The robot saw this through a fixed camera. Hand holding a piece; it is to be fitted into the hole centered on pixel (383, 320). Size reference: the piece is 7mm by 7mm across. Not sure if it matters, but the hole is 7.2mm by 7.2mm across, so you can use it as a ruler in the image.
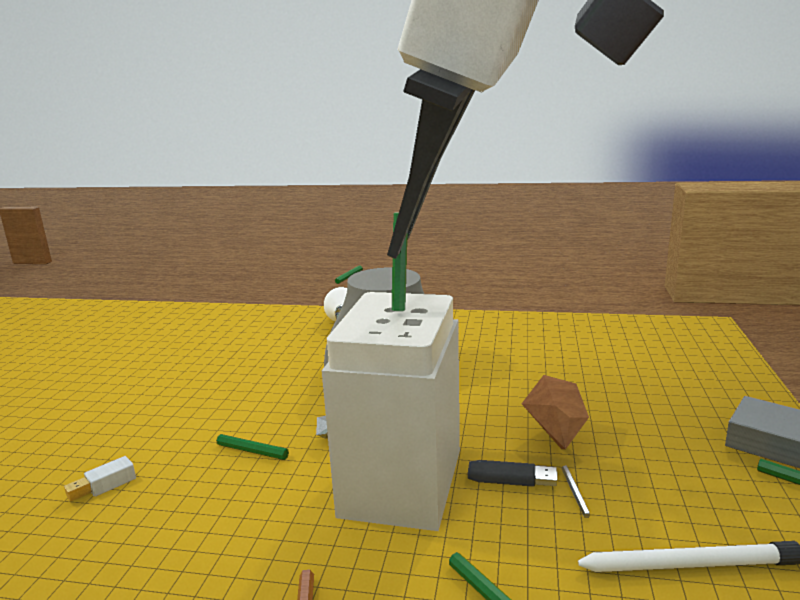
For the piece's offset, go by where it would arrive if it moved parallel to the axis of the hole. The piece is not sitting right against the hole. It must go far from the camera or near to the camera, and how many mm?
Near to the camera, by 7.9 mm.
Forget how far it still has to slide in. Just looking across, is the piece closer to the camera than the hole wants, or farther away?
farther away
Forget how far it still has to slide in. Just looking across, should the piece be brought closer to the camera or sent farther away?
closer
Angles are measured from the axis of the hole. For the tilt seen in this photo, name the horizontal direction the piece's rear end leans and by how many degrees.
Right, 4.1°
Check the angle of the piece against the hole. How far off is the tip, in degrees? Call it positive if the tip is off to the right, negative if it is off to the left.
-4.1°
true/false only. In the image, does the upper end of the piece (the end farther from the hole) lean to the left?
false
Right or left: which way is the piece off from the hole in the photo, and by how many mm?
Right, 8.2 mm
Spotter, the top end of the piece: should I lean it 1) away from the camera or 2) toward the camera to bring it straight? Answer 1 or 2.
2
